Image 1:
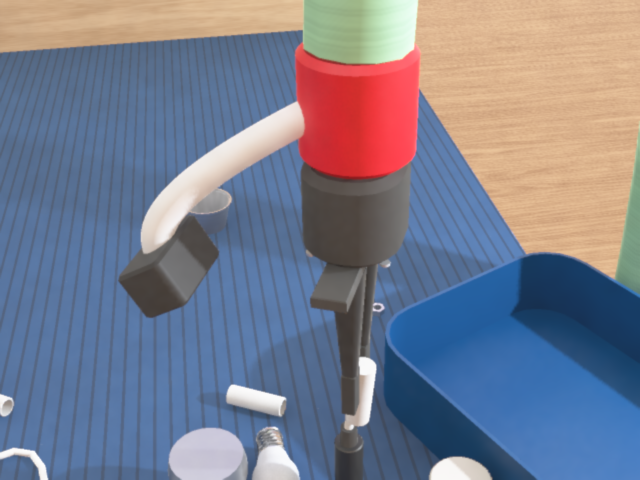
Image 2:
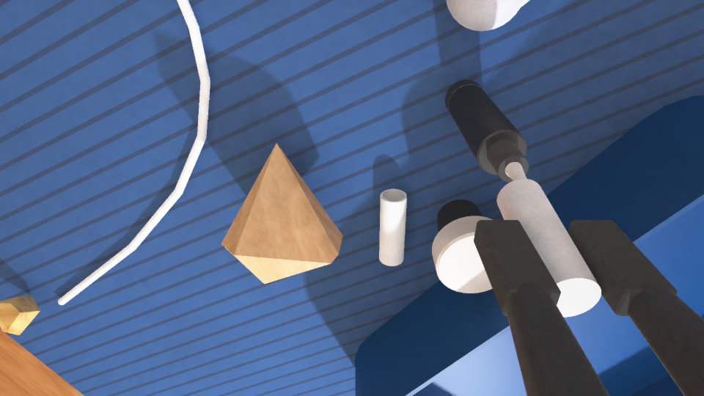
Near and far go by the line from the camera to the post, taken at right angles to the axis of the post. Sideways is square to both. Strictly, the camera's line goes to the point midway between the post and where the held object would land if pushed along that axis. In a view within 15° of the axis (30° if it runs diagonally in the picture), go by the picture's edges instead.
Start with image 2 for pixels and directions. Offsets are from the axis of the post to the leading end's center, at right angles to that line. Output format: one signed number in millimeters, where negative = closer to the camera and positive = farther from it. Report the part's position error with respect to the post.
4
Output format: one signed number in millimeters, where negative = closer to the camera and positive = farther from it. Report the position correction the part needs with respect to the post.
-4
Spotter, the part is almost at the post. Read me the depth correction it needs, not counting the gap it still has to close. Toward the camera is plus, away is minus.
+4 mm
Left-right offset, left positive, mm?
3 mm
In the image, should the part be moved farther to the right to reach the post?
Yes
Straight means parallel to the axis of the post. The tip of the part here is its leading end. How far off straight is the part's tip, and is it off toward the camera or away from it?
3°, toward the camera
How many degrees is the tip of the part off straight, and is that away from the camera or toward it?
3°, toward the camera
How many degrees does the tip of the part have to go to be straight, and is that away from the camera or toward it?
3°, away from the camera
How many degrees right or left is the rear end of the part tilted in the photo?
4° left.
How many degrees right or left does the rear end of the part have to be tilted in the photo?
4° right.
